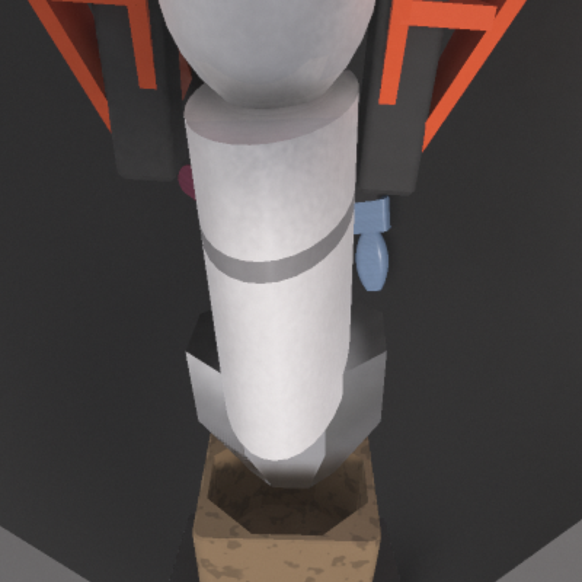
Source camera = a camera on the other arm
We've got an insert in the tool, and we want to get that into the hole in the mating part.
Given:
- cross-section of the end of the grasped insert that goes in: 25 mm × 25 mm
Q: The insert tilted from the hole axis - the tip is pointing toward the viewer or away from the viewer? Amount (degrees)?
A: 0°
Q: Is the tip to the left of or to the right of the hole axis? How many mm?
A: 0.8 mm right
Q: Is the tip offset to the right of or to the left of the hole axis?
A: right
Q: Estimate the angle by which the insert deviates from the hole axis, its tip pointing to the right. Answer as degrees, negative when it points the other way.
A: 4
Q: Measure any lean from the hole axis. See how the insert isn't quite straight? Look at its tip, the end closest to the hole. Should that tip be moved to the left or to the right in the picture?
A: Left
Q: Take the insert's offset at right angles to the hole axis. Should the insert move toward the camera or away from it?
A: away
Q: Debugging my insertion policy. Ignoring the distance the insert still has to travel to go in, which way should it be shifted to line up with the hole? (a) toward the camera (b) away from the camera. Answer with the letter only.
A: b
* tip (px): [293, 460]
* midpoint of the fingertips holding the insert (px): [268, 175]
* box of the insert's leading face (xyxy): [251, 435, 334, 488]
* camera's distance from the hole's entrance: 9.5 cm
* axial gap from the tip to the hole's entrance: 5.0 mm
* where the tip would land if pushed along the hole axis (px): [293, 484]
